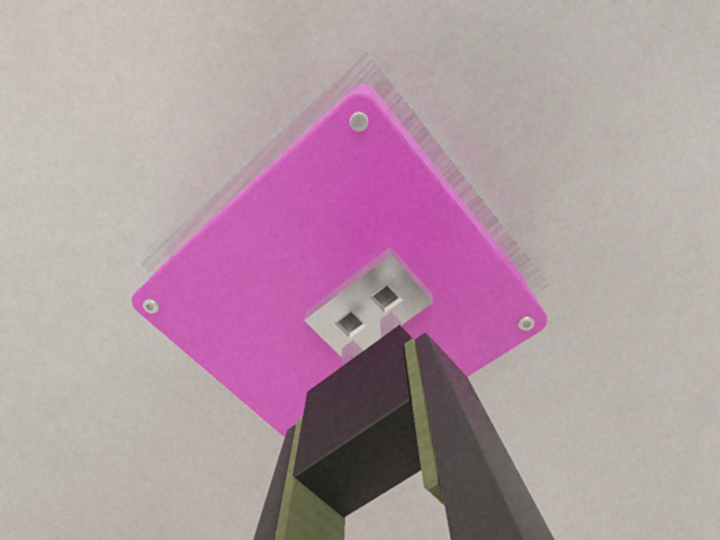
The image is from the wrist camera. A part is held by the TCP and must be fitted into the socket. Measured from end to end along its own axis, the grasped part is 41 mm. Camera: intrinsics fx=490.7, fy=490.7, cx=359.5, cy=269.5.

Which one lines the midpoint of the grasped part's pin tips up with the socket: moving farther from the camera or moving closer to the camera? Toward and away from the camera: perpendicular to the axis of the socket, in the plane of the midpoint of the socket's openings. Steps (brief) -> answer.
Leading end at [371, 334], socket at [368, 311]
Gap along the axis ≈ 9.4 mm
Pushed straight in, it lands at [371, 315]
Its miss has a component of 3.5 px farther from the camera
Scale that way ≈ 3.38 px/mm
Offset = 3.5 / 3.38 = 1.0 mm
So: Closer
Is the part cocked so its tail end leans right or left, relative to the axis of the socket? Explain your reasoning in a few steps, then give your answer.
Leading end at [371, 334]
30 mm back along its center line: [373, 419]
If it were straight, that would be at [368, 422]
The difference has a component of 4.4 px right
At about 5.42 px/mm, that's 4.4 / 5.42 = 0.8 mm
Its tail end leans asin(0.8 / 30) = 2° that way, so its leading end points left
So: Right
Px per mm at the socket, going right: 3.9
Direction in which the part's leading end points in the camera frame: [0.01, -0.40, 0.92]
